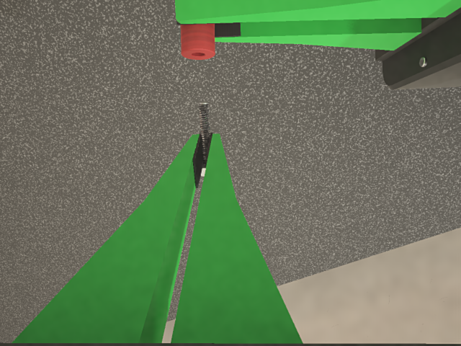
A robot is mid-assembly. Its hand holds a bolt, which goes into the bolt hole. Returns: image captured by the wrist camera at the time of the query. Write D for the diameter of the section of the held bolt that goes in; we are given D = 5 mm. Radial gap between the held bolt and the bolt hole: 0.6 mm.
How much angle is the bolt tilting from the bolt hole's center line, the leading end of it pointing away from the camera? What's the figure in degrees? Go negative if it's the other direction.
-18
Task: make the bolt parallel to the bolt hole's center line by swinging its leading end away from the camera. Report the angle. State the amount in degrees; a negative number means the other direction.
18
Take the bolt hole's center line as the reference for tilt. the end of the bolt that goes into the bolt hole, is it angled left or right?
left
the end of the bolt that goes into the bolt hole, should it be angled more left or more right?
right
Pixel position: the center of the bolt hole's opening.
[198, 55]
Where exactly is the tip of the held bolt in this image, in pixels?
[203, 102]
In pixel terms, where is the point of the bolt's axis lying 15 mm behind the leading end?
[205, 134]
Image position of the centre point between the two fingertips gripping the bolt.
[207, 145]
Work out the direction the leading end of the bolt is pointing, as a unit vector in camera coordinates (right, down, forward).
[-0.04, -0.94, -0.34]
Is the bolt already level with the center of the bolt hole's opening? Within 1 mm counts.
No
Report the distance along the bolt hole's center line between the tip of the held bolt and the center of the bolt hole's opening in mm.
22 mm
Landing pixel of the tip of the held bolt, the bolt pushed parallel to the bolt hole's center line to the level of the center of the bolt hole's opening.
[202, 55]
